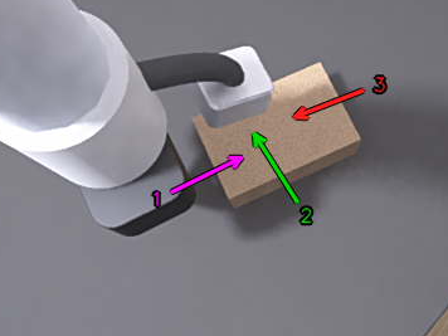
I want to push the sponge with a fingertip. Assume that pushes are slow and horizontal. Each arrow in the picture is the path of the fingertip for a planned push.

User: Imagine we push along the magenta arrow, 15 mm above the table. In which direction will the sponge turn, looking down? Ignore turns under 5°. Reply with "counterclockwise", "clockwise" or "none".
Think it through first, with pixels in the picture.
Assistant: The push goes from [172, 191] to [241, 157].
In the picture, it goes mostly right.
The center of mass is at [276, 136].
The push's line passes through the center of mass.
Pushing right, through the center of mass, slides it with almost no turn.
Answer: none
